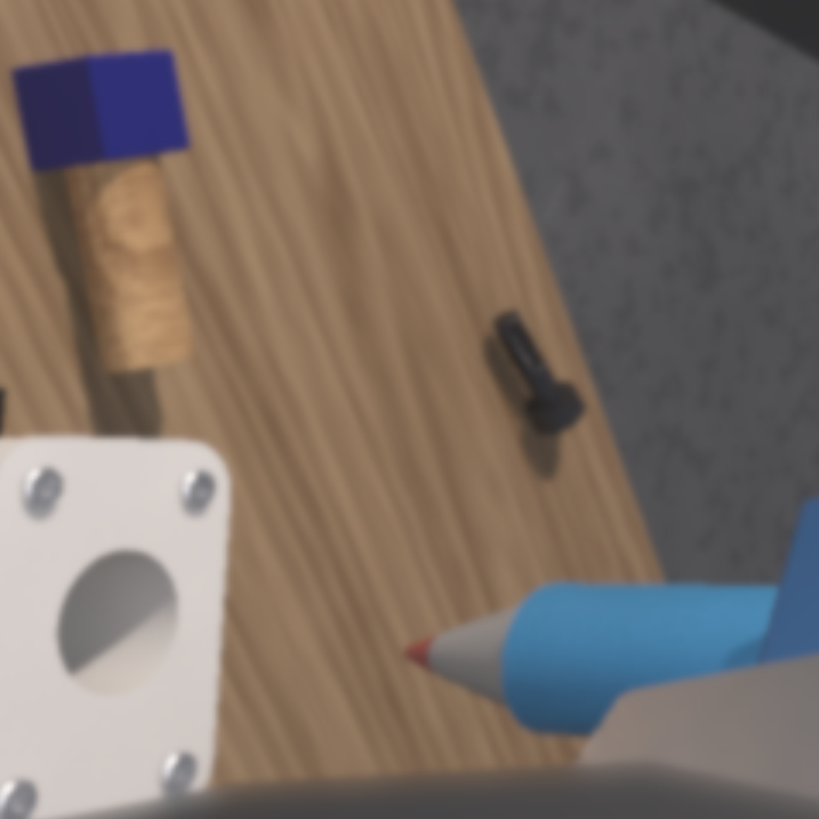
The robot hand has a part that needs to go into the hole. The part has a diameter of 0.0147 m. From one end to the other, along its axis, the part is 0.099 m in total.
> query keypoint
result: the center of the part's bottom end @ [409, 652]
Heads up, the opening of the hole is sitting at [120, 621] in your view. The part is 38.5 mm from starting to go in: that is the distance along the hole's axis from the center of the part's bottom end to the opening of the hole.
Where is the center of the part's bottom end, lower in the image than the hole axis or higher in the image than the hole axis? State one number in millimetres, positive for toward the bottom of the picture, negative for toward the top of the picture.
+3.3

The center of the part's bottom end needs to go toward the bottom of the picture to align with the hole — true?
No

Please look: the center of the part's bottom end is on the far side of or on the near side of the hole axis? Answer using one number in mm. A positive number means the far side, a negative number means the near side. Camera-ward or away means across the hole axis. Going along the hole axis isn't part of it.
+2.9

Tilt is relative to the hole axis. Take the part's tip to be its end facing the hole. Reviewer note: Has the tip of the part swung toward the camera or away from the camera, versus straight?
The tip has swung 2.6° away from the camera.

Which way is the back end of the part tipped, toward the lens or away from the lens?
Toward the lens
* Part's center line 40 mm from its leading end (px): [728, 664]
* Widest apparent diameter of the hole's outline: 150 px
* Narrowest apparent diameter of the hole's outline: 117 px
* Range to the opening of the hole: 22.2 cm
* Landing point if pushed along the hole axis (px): [138, 652]
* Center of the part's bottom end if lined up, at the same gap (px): [392, 620]
